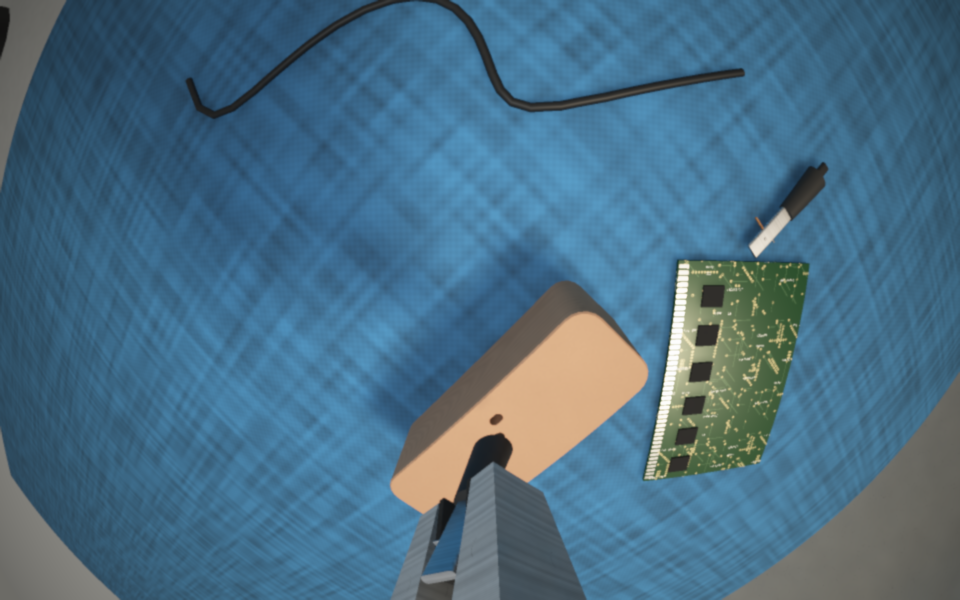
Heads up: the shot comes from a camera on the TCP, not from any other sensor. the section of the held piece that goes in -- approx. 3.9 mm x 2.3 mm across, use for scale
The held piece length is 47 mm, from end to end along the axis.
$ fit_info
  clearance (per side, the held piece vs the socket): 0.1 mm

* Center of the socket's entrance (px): (496, 419)
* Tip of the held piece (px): (497, 437)
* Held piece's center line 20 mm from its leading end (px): (479, 481)
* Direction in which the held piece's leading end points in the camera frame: [0.21, -0.13, 0.97]
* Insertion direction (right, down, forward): [0.06, -0.29, 0.96]
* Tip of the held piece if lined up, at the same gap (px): (494, 443)
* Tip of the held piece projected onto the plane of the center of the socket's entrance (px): (498, 414)
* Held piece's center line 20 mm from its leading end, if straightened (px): (495, 494)
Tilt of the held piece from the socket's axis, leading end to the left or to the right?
Right
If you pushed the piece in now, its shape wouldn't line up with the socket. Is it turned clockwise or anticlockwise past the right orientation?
It's turned clockwise past it.
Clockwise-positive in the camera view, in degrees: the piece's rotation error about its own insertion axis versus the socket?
17°
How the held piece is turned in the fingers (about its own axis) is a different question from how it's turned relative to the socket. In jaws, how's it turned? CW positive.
+17°
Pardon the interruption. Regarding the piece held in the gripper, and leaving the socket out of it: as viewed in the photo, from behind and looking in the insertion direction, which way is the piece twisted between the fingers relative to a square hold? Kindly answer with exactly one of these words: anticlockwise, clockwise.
clockwise
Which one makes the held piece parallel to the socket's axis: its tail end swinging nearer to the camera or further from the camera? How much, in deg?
9° further
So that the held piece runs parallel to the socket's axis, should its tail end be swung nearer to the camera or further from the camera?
Further
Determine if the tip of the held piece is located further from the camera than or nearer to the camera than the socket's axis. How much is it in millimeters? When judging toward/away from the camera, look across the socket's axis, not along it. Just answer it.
1.8 mm nearer
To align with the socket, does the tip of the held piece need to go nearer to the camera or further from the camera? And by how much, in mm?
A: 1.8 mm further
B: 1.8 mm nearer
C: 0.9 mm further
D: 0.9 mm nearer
A
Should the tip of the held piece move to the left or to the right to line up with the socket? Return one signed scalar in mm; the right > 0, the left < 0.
-0.6
